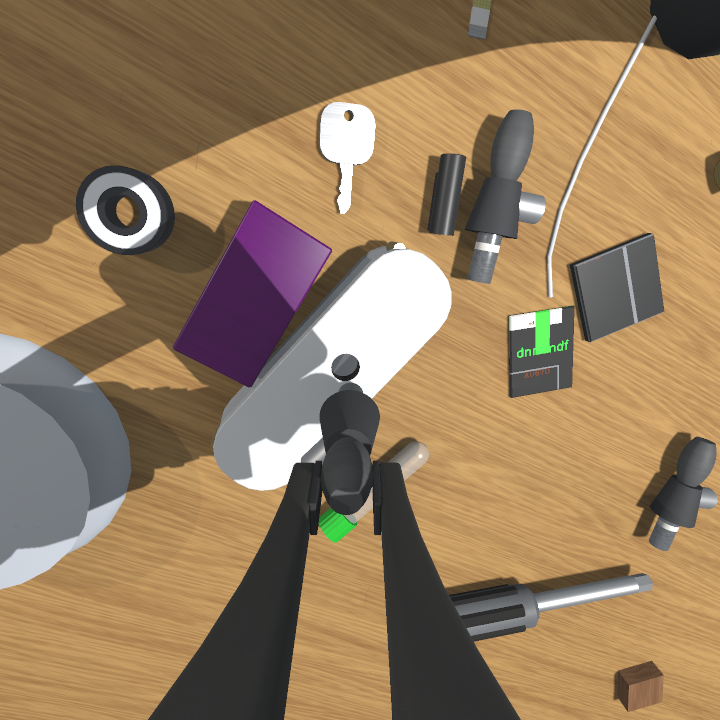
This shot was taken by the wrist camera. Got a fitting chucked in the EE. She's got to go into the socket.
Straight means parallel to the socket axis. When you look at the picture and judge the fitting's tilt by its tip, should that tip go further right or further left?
The tip should go further left.
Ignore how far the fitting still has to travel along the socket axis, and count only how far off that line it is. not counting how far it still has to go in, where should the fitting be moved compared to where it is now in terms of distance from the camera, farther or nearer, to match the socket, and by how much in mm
nearer, 10.8 mm
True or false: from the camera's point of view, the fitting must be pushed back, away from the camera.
False
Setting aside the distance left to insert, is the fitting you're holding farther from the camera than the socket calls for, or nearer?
Farther
